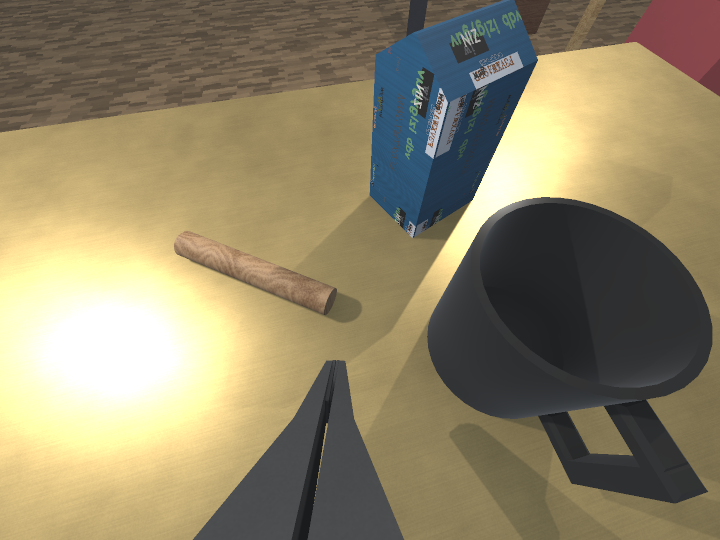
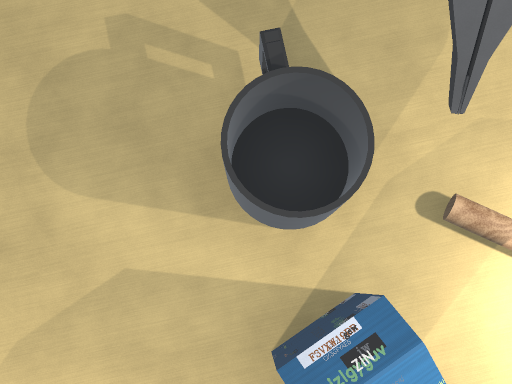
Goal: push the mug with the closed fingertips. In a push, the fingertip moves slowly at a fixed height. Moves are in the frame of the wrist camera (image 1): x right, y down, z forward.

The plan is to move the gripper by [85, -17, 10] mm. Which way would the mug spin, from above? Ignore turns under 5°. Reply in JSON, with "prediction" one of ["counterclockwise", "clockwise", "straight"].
{"prediction": "straight"}
